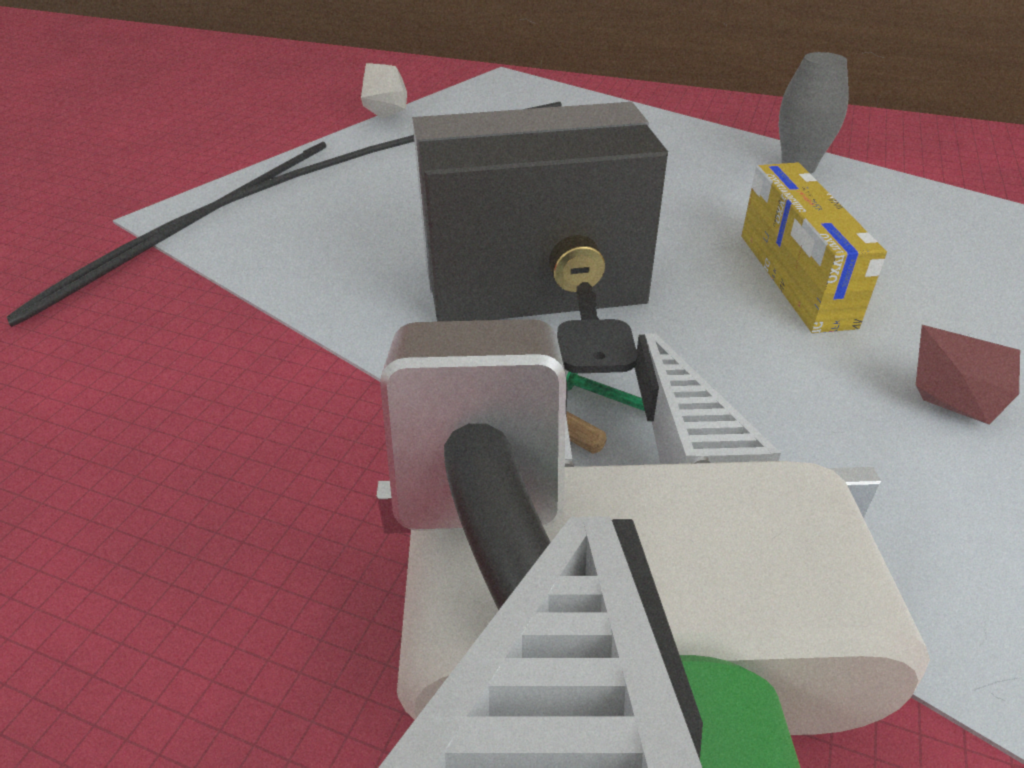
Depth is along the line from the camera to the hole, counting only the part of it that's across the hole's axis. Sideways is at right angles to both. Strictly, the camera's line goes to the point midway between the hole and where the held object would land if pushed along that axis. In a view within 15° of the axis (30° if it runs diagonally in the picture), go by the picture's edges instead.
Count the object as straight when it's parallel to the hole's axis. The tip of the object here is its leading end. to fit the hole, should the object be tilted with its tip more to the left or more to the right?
left
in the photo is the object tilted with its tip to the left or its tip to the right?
right
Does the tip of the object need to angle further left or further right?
Further left
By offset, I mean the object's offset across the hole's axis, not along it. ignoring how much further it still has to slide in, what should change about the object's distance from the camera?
make it closer
